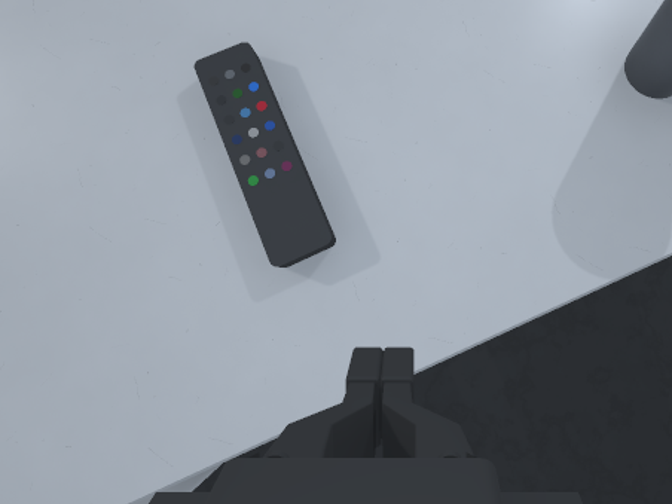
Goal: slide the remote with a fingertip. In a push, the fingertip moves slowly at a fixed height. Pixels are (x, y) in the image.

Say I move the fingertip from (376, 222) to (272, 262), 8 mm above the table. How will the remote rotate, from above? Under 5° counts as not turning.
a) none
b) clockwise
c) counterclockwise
b
